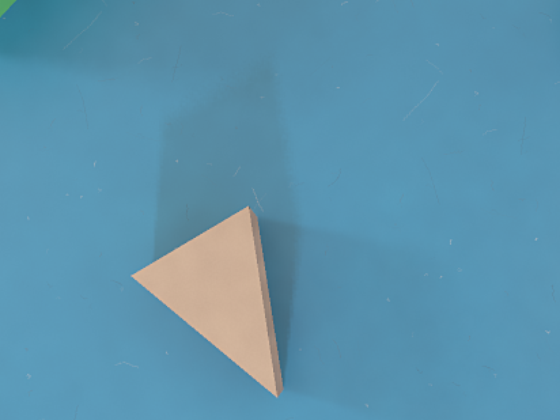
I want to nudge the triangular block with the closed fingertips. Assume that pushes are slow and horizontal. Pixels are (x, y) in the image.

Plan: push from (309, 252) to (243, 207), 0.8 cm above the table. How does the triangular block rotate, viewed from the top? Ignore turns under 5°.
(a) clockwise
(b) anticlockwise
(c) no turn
b
